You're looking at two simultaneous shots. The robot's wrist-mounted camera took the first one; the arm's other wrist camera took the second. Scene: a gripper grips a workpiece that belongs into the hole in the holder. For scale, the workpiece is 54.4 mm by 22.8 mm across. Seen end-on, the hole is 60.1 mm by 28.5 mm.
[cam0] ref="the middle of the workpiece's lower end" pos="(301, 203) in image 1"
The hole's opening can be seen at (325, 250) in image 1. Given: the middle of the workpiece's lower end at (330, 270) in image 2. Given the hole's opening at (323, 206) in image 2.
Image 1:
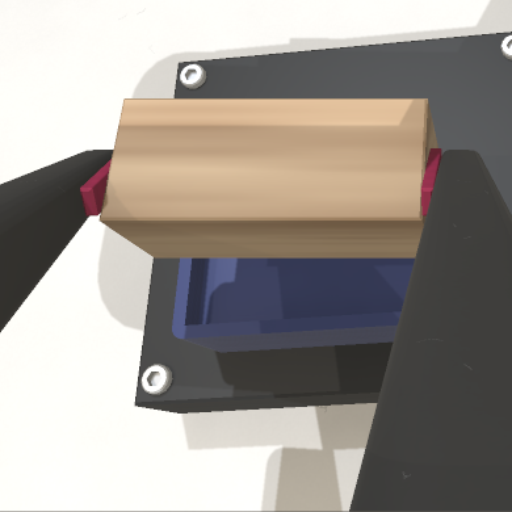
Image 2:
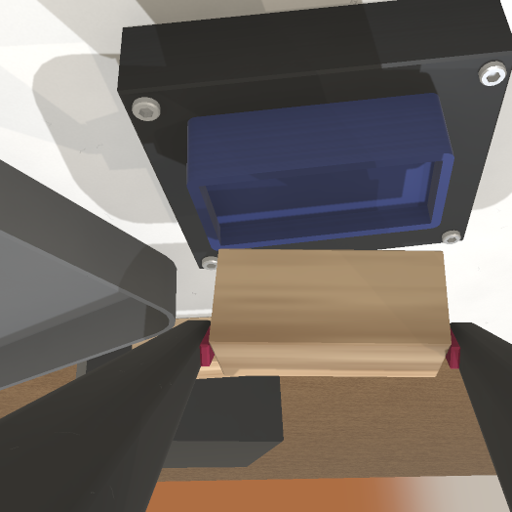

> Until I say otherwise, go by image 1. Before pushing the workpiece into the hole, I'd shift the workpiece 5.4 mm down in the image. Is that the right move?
No. Tilt the workpiece's back end 6° left, pivoting on its leading end. Turn it 2° counterclockwise, as seen from its back end. Then make that move, and slide it straight in.
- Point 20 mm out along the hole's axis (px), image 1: (292, 223)
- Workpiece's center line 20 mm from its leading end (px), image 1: (274, 166)
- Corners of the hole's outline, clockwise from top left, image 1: (198, 198), (461, 177), (464, 307), (184, 325)
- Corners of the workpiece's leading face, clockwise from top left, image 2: (221, 248), (440, 250), (428, 290), (233, 288)
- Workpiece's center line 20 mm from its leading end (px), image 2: (330, 343)
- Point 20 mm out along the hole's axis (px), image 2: (331, 272)
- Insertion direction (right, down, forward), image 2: [-0.10, -0.87, 0.49]
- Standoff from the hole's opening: 16.4 mm
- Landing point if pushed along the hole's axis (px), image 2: (324, 217)
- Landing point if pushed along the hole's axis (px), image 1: (326, 226)
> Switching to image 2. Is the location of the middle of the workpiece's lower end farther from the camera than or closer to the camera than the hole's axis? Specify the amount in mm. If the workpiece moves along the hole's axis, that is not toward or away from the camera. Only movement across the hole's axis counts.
Farther, 5.4 mm
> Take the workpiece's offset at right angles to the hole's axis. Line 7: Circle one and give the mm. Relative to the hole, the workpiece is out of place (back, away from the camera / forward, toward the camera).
Back, away from the camera, 5.4 mm
